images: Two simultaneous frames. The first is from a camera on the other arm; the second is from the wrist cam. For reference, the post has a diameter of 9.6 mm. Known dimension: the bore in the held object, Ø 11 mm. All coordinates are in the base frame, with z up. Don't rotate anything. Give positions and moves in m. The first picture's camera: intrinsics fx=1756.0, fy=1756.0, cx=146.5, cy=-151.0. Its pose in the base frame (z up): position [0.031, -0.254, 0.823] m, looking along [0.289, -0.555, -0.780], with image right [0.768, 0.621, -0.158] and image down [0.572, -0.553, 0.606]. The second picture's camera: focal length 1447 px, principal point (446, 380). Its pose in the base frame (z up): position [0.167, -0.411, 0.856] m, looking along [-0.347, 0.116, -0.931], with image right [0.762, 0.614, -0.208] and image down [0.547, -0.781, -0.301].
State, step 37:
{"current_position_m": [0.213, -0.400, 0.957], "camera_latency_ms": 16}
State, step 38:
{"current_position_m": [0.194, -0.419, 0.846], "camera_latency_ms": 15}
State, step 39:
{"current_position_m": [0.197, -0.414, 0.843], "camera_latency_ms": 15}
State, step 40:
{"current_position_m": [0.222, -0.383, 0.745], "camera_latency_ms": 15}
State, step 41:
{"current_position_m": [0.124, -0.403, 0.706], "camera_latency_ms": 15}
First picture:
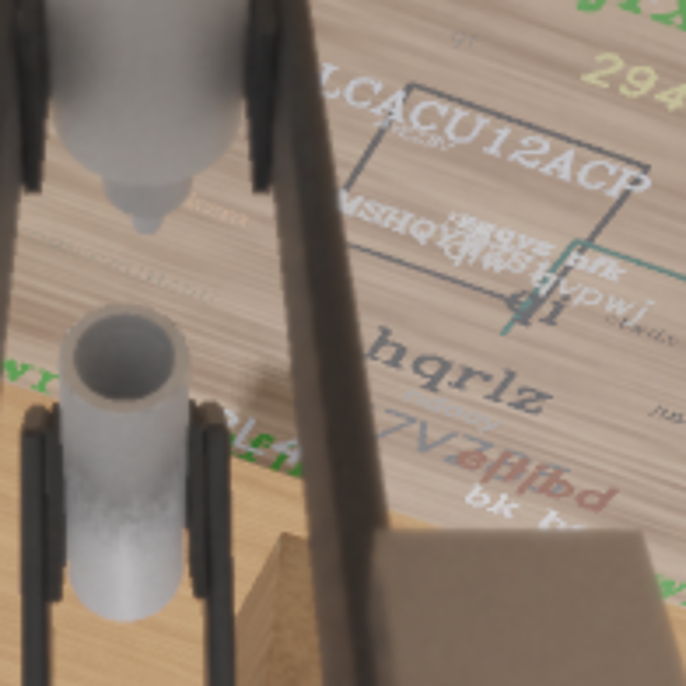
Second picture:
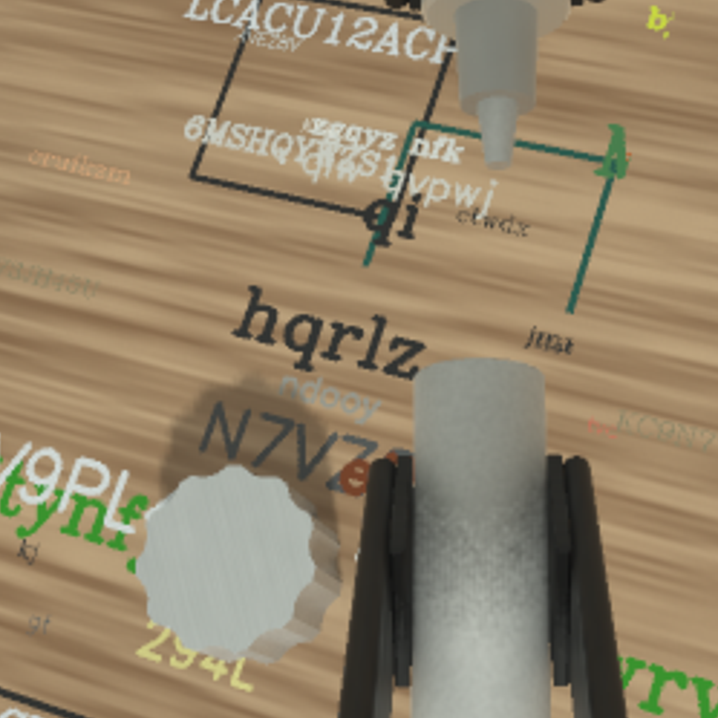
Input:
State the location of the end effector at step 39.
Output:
[0.197, -0.414, 0.843]

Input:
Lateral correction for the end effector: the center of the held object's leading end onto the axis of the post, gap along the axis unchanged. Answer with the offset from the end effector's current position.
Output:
[0.002, 0.001, -0.001]
